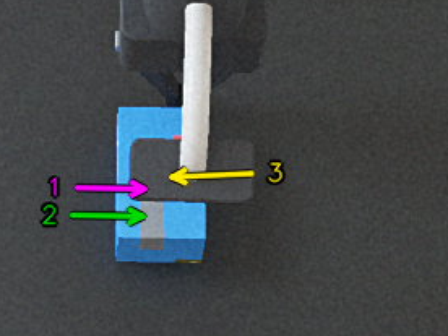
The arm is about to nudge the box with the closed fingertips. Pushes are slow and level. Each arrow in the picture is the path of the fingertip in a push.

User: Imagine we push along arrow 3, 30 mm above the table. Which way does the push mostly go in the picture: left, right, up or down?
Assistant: left

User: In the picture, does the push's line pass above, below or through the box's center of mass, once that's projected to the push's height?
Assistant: Through it

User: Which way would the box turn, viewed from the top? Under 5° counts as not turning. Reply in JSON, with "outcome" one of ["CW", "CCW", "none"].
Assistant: {"outcome": "none"}
